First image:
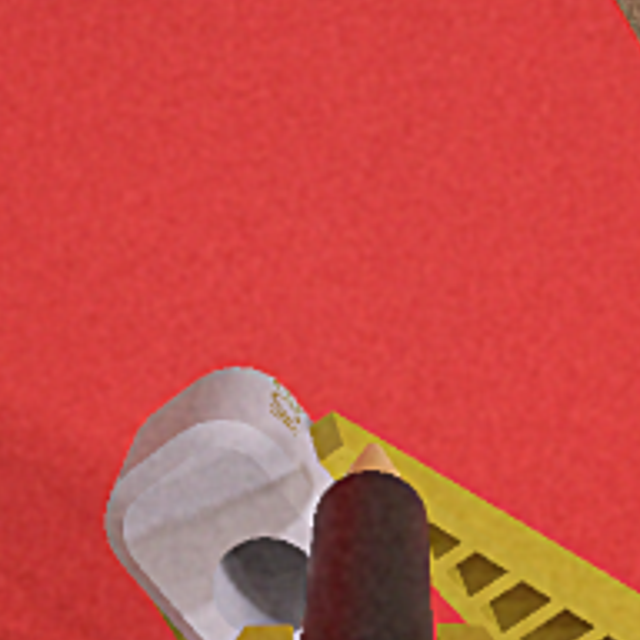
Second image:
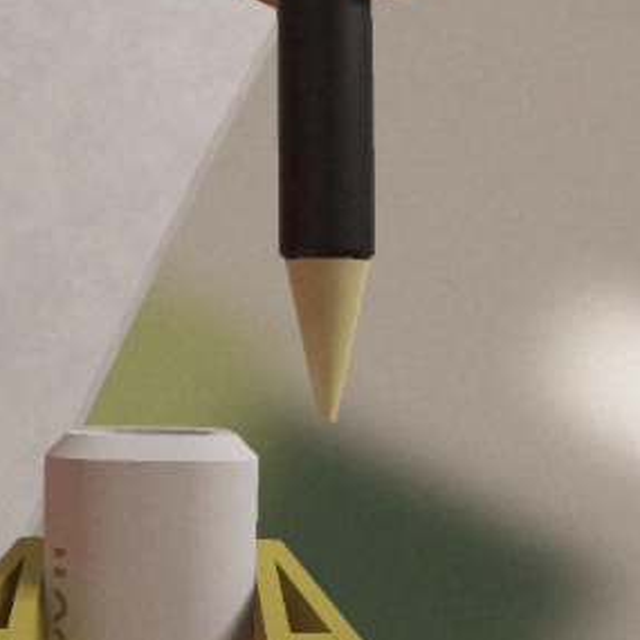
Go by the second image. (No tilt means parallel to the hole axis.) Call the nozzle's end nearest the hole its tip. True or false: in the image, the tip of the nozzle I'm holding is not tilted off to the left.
True
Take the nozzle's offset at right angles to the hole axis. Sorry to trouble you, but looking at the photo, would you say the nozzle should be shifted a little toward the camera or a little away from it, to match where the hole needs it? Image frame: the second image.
toward
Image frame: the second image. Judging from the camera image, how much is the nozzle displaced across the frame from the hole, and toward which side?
19.7 mm toward the right
